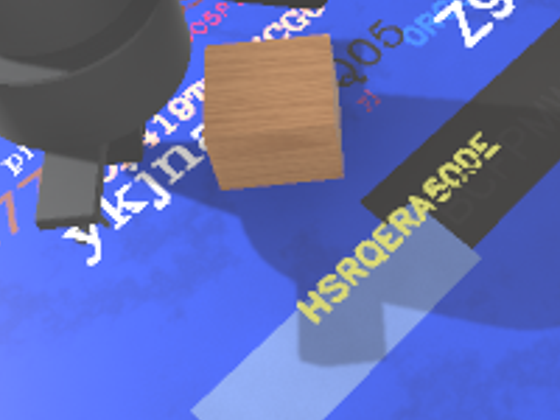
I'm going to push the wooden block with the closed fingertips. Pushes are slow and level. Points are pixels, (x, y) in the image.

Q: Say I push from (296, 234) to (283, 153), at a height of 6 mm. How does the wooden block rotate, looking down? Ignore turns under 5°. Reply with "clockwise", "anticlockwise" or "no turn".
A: no turn
